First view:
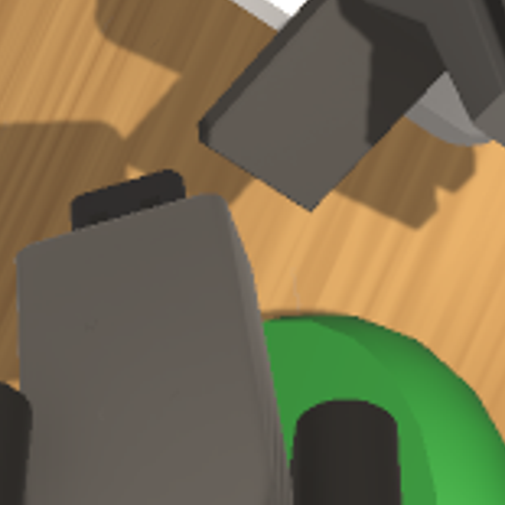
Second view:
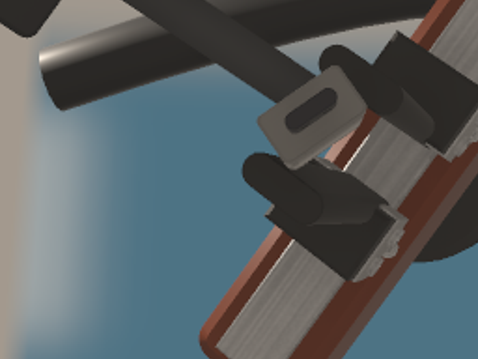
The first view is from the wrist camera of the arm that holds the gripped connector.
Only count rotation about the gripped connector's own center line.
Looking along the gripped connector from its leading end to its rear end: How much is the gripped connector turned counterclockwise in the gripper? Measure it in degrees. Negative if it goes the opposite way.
-19
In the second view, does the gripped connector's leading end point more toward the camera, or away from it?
Toward
